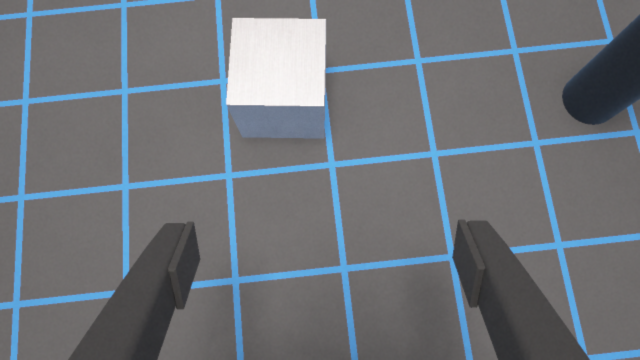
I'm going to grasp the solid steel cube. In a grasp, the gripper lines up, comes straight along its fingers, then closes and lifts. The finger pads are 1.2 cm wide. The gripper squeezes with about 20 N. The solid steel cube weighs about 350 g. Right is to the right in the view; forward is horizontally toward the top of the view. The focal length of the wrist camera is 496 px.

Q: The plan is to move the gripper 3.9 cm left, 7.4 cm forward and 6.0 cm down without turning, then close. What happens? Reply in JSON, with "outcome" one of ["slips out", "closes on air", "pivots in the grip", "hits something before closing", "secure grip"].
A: {"outcome": "hits something before closing"}

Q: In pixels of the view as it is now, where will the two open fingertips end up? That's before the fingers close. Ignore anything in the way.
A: (151, 79) and (309, 77)
